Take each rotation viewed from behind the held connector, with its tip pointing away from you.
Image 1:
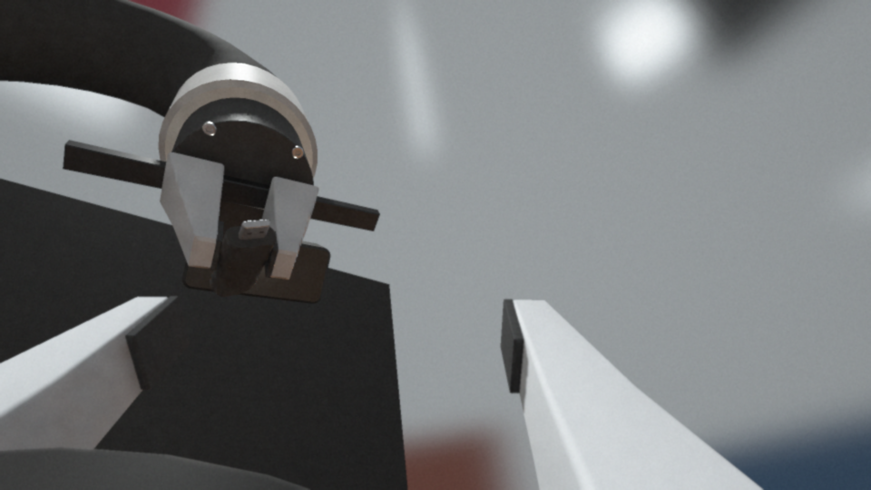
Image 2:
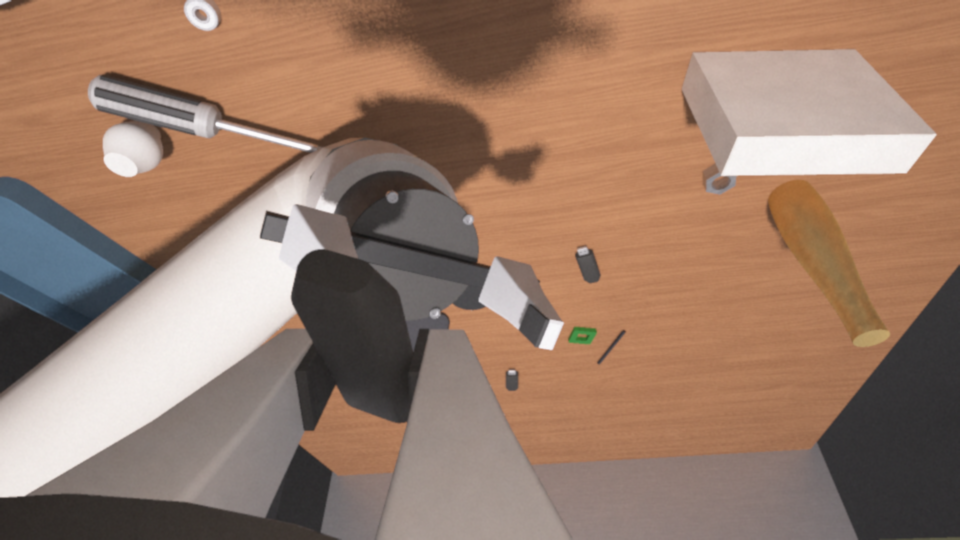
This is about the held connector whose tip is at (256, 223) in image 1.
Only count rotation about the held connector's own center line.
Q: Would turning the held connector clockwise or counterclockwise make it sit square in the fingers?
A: counterclockwise
